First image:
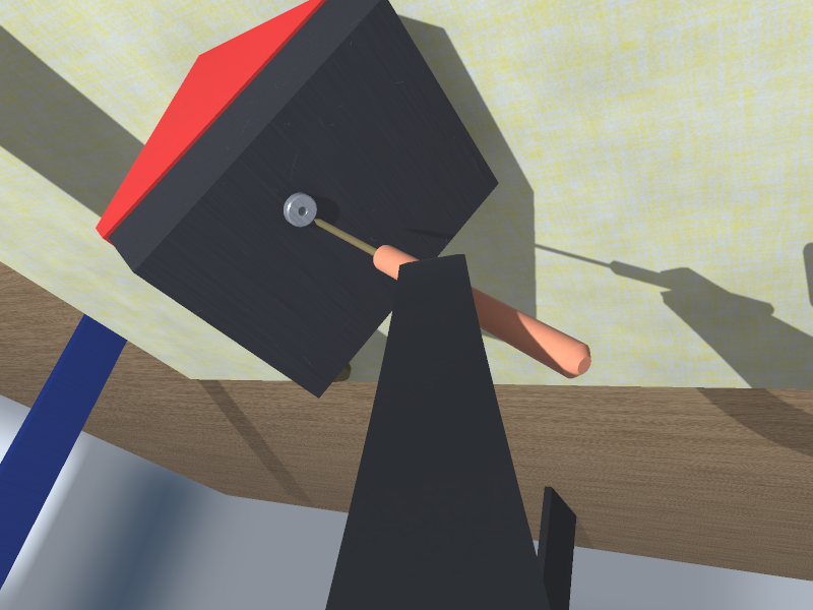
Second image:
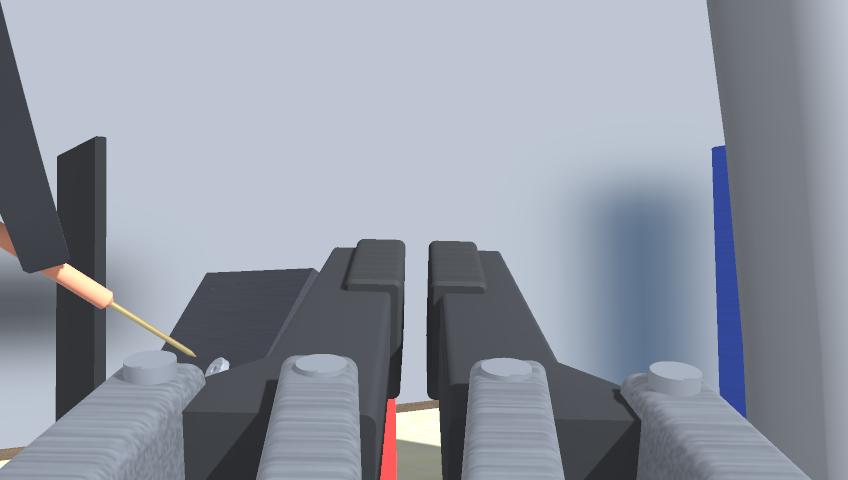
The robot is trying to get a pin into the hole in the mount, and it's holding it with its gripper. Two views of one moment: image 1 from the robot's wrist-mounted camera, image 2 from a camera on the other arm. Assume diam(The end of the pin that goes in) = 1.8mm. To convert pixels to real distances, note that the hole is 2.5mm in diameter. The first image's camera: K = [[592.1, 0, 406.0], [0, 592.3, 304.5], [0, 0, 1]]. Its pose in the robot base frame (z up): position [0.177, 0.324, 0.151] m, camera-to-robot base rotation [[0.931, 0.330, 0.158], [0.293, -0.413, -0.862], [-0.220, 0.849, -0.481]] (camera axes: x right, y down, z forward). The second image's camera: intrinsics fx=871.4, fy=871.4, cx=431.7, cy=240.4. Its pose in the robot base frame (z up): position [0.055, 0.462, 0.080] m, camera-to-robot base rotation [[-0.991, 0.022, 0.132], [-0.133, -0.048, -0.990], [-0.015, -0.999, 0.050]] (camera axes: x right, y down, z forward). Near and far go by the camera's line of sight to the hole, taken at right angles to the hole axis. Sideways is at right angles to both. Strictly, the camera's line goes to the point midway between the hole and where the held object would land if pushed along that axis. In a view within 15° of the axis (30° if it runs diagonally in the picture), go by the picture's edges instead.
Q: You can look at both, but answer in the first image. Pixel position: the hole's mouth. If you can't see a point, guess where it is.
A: (302, 211)

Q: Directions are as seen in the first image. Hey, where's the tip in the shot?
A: (314, 219)

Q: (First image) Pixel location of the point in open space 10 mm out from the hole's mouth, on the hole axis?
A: (319, 221)

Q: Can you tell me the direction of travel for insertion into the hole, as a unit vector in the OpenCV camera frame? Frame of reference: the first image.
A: [-0.58, -0.38, 0.72]

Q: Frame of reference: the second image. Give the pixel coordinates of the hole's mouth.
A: (213, 369)

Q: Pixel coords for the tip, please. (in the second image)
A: (196, 356)

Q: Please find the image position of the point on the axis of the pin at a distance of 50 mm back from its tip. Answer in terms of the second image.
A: (67, 276)

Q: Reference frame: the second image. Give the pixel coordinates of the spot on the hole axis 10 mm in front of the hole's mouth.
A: (190, 354)

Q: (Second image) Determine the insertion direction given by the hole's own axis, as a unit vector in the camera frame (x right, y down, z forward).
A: [0.64, 0.56, 0.53]

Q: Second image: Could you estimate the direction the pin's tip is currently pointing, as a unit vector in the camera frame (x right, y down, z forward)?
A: [0.61, 0.55, 0.57]

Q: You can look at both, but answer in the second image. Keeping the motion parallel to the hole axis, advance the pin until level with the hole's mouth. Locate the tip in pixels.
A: (214, 368)

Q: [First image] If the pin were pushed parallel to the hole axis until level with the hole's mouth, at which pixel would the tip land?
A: (301, 212)

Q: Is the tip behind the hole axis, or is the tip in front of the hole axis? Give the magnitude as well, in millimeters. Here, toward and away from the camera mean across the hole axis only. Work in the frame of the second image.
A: In front, 0.1 mm

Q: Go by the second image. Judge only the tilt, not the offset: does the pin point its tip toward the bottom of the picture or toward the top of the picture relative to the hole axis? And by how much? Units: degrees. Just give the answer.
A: 0°

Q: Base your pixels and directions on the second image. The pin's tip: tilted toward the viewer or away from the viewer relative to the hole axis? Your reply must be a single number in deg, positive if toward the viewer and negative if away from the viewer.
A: -3

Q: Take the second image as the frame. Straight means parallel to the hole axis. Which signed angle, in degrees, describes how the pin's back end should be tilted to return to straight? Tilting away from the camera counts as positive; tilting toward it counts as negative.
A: +3°

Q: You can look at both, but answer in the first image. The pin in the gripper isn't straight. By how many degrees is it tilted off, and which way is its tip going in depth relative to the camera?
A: 3°, tip away from the camera
